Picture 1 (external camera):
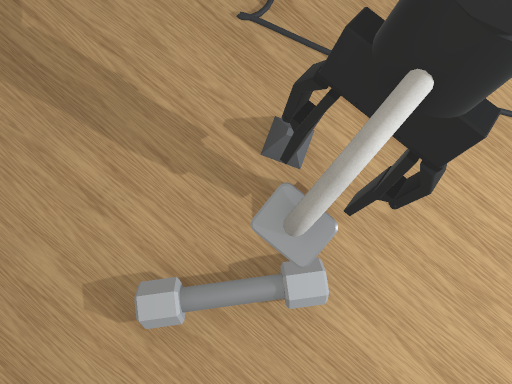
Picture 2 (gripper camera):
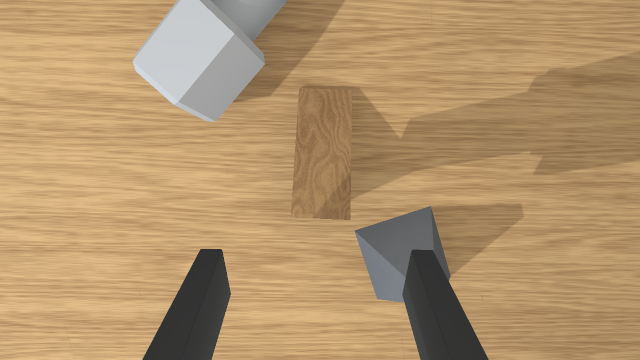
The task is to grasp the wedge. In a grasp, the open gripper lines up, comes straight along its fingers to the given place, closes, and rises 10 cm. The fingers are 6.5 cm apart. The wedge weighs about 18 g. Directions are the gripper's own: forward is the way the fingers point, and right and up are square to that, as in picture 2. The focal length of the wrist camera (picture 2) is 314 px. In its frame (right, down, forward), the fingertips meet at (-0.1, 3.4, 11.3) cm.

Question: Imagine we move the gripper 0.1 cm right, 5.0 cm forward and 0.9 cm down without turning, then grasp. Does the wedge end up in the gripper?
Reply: Yes.

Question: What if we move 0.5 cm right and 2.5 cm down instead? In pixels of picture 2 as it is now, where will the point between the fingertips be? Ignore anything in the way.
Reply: (328, 318)

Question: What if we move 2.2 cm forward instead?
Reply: (317, 232)

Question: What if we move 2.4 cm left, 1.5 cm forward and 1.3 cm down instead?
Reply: (260, 267)
